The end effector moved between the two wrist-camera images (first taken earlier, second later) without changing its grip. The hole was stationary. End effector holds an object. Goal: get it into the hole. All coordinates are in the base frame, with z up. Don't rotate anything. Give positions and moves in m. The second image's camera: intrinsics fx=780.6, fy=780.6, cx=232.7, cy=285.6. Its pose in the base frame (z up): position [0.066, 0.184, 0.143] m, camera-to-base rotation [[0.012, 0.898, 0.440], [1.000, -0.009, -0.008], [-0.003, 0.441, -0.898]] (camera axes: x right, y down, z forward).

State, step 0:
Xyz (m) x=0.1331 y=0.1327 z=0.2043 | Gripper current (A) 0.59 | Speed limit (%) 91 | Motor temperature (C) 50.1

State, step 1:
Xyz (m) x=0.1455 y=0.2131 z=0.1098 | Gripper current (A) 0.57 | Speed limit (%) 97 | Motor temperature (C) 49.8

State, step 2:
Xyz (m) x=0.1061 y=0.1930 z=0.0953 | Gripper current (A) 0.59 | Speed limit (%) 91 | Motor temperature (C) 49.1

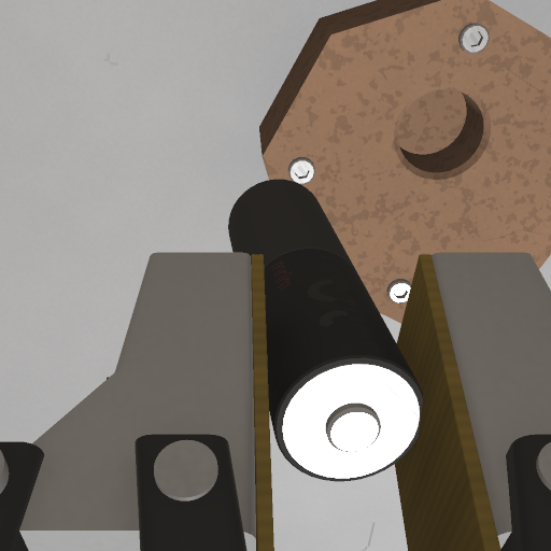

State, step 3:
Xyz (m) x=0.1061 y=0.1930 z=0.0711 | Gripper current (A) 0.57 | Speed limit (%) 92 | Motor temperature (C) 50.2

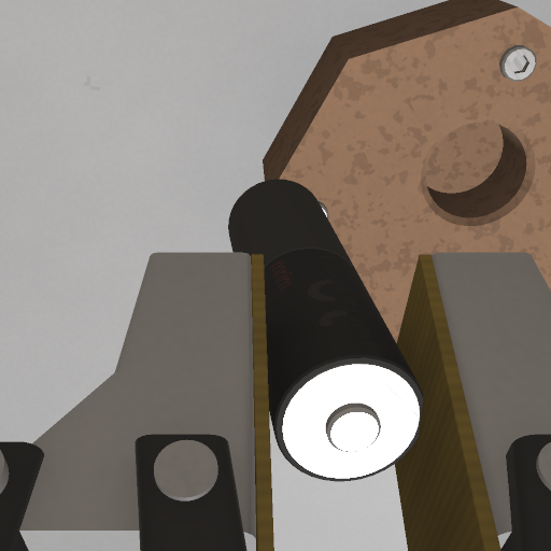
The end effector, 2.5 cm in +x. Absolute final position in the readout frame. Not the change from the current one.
x=0.1311 y=0.1930 z=0.0711

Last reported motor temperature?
50.2 C

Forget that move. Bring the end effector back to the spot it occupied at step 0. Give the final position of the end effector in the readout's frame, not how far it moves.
x=0.1331 y=0.1327 z=0.2043
